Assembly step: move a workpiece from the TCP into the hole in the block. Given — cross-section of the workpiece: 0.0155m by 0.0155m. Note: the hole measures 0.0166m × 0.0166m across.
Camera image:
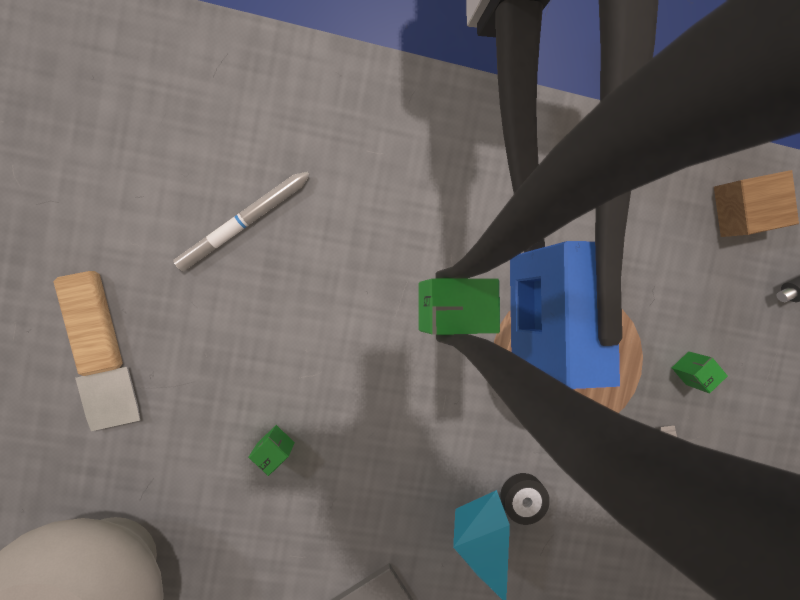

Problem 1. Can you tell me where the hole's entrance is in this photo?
[527, 305]
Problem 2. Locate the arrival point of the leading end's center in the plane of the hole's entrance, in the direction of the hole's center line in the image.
[540, 305]
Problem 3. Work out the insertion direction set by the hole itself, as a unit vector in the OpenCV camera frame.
[0.98, 0.00, 0.19]
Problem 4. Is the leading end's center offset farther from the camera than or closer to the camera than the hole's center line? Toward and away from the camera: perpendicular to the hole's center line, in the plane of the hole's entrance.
closer
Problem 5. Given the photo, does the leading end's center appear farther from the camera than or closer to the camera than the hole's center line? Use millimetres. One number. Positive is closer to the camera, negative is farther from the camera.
8
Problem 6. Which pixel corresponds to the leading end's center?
[490, 306]
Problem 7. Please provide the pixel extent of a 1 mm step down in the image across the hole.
3.1
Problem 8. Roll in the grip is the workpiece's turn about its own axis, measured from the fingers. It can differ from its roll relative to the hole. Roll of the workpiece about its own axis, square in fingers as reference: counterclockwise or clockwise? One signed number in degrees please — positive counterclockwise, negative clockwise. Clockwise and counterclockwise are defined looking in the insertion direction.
0
